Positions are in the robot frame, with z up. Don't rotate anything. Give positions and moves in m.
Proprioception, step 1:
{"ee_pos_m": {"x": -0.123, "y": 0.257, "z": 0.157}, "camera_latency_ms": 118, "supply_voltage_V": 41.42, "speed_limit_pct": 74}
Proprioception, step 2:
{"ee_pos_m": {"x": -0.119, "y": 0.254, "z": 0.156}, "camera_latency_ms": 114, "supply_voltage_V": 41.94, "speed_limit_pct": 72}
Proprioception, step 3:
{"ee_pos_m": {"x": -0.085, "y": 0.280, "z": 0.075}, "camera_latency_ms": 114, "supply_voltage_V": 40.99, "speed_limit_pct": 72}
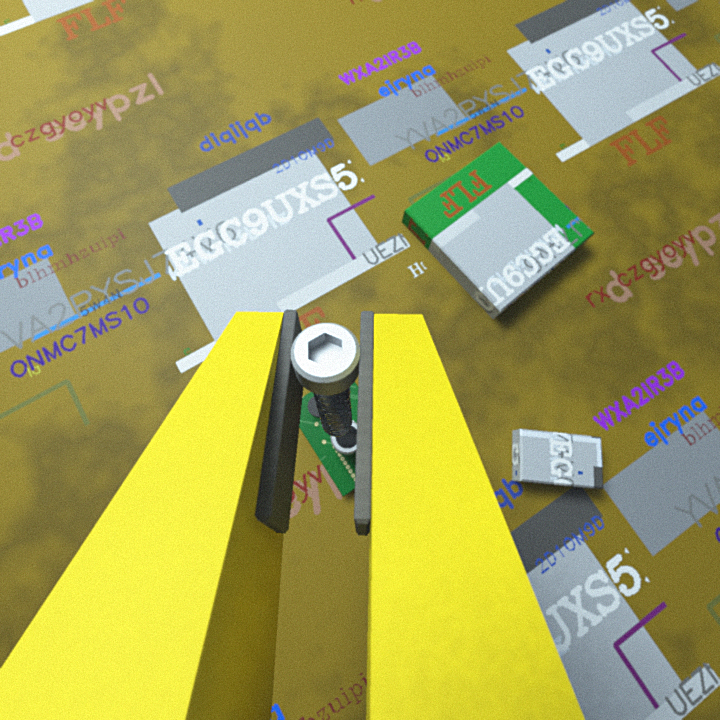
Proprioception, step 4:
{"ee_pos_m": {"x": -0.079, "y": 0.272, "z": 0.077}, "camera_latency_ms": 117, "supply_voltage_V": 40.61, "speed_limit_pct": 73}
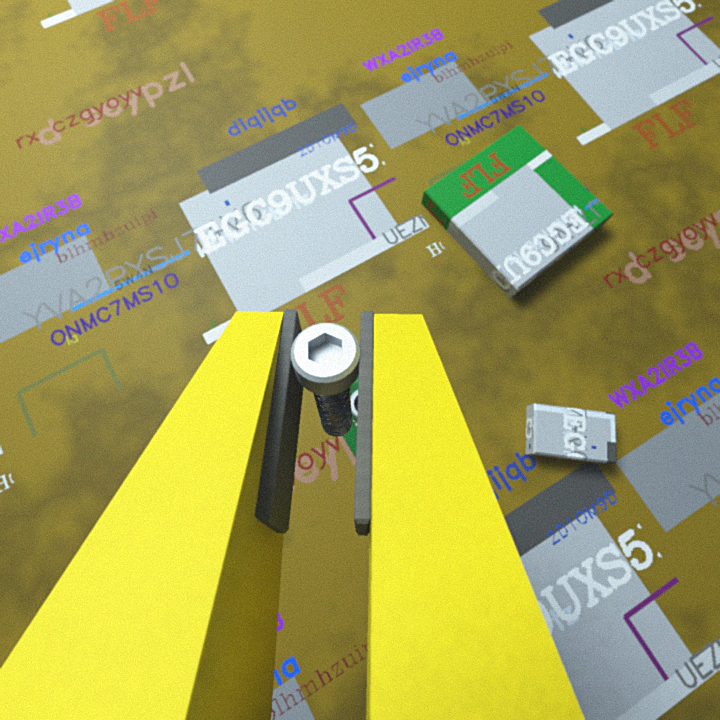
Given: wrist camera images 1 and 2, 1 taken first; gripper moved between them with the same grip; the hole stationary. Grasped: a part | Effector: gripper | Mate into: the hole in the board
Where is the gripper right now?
{"x": -0.079, "y": 0.272, "z": 0.077}
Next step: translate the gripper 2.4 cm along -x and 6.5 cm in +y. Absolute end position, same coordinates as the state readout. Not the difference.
{"x": -0.103, "y": 0.337, "z": 0.077}
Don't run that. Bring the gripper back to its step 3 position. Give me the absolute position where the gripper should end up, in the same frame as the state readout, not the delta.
{"x": -0.085, "y": 0.280, "z": 0.075}
